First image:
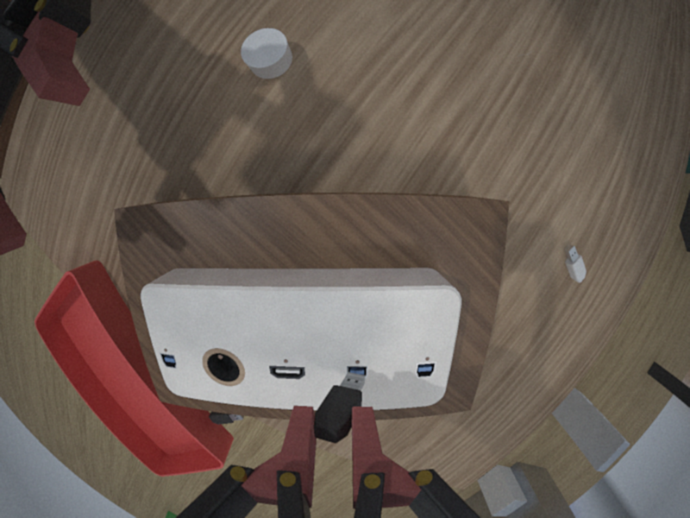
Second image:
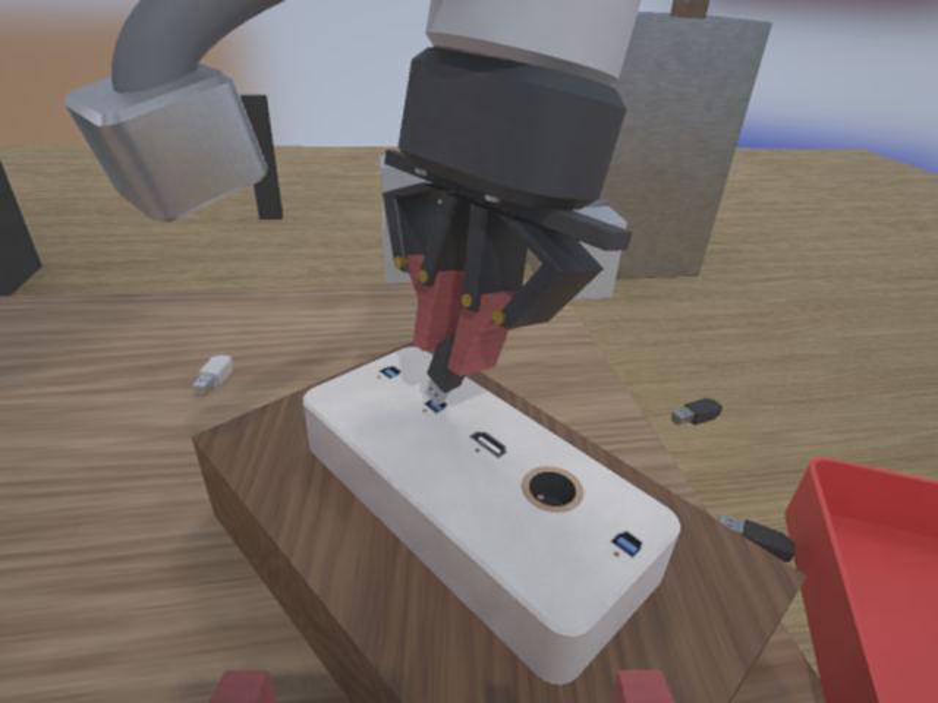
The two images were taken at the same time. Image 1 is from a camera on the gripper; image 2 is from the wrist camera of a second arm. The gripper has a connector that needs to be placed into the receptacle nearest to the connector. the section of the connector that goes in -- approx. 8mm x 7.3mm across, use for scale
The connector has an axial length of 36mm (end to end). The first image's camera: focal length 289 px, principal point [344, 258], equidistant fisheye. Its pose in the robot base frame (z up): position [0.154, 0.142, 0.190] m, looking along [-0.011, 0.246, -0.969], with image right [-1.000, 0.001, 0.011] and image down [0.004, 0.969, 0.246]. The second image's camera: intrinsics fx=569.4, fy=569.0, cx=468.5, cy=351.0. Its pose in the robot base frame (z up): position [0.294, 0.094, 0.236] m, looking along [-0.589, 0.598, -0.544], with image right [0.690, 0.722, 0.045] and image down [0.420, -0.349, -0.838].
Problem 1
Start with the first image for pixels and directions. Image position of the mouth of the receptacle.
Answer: [357, 373]
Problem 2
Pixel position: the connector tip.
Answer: [356, 379]
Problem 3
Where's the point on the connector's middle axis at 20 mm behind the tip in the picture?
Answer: [340, 407]
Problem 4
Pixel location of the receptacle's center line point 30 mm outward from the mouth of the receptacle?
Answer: [360, 419]
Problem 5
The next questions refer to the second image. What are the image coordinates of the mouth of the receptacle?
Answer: [436, 404]
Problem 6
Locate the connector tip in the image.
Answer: [437, 396]
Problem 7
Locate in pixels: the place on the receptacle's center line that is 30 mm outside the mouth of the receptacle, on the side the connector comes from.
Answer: [437, 346]
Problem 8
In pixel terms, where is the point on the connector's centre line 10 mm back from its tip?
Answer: [442, 382]
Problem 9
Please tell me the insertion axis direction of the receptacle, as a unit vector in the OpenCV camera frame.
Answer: [-0.05, 0.84, 0.54]
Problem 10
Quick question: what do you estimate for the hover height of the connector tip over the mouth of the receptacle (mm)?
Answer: 5
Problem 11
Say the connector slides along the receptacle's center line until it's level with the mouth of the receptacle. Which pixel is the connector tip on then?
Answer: [436, 405]
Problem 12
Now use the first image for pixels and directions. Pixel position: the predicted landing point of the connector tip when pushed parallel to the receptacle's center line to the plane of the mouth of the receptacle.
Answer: [356, 373]
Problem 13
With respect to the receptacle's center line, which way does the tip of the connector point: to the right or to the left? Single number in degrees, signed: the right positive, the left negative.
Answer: 20
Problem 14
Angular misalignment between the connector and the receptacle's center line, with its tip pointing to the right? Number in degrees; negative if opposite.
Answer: 20
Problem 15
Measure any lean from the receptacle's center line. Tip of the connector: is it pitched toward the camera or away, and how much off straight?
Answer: Away, 2°
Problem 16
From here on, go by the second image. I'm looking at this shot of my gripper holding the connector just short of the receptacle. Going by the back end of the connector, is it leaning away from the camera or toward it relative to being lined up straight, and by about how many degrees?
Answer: Toward the camera, 16°
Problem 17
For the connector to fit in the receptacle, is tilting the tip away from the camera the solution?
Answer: No
